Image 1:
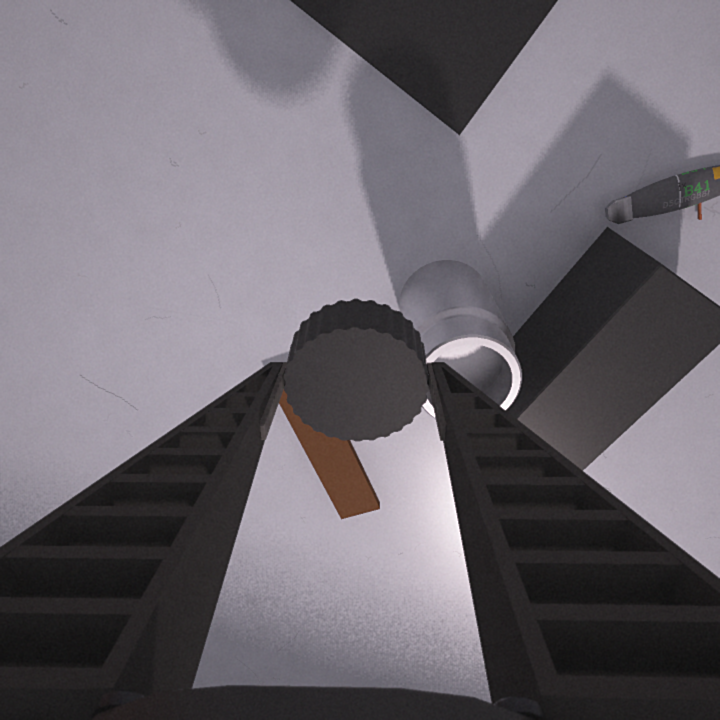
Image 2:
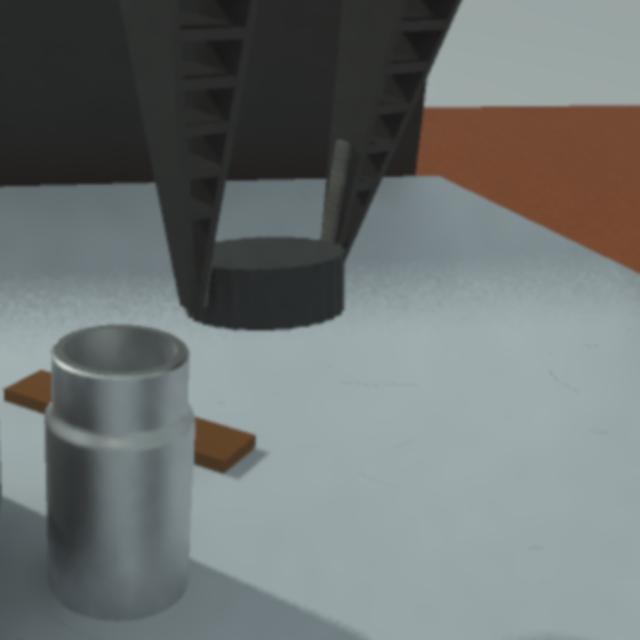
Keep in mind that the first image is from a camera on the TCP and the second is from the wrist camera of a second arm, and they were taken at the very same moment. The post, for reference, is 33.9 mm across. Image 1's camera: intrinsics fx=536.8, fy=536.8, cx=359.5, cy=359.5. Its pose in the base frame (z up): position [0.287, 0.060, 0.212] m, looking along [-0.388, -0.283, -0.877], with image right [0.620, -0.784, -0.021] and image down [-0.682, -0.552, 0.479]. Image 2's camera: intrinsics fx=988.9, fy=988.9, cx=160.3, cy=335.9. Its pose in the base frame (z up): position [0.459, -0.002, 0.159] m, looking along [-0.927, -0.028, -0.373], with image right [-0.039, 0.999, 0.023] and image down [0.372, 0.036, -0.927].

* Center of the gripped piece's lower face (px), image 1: [357, 357]
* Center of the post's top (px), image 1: [468, 383]
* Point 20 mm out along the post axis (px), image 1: [479, 420]
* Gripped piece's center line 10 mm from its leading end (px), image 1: [356, 378]
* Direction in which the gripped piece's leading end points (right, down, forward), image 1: [0.02, -0.58, 0.81]
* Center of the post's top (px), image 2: [120, 348]
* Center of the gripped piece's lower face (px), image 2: [264, 309]
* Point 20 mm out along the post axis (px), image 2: [121, 270]
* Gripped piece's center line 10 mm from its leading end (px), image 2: [263, 270]
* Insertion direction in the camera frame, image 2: [-0.02, 0.93, 0.37]
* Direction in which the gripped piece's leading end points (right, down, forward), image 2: [0.05, 0.96, 0.28]
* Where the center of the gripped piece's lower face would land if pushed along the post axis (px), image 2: [262, 336]
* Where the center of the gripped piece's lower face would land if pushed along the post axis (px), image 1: [358, 346]

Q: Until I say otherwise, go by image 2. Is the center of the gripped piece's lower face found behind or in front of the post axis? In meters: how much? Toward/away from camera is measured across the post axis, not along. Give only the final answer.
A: Behind, 0.0117 m

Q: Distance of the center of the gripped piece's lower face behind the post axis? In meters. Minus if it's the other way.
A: 0.0117

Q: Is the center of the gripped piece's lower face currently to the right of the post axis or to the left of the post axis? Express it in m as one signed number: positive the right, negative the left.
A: 0.0352

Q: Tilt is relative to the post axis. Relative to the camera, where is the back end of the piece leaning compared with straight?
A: Away from the camera

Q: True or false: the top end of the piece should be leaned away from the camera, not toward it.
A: False

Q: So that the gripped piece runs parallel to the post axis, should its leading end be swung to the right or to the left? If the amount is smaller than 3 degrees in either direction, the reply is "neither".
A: Left

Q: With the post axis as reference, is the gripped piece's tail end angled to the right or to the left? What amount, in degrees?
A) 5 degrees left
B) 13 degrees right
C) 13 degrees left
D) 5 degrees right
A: A

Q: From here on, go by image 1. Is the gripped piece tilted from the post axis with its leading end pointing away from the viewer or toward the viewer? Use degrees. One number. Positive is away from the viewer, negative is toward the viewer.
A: -7

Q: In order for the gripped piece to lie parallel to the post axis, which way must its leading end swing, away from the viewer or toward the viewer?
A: Away
